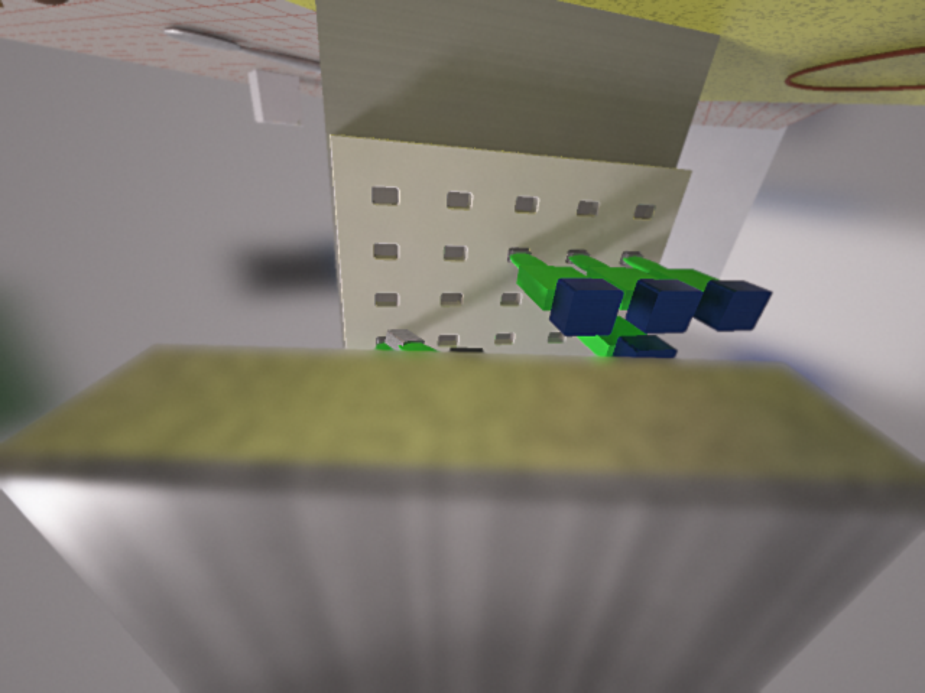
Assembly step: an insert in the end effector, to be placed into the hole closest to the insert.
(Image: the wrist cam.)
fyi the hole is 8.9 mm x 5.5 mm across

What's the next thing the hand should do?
Tilt the insert's tail end 27° to the left, pivoting on its leading end. Turn it 11° anticlockwise, as seen from its tail end. Shift the insert 1.3 mm to the left and 1.0 mm nearer to the camera. Then guide it straight in.
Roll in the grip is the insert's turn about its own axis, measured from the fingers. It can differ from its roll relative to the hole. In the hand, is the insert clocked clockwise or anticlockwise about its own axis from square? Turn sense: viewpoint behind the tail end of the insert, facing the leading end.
Clockwise
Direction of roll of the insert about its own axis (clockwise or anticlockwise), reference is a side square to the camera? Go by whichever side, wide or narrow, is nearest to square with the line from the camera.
Anticlockwise
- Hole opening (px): [387, 300]
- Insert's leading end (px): [396, 335]
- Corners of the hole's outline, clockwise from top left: [375, 293], [398, 293], [398, 306], [375, 306]
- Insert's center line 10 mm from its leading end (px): [412, 347]
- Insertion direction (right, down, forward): [-0.23, -0.49, 0.84]
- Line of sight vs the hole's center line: 22°
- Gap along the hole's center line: 29.0 mm
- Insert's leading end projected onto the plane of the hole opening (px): [390, 302]
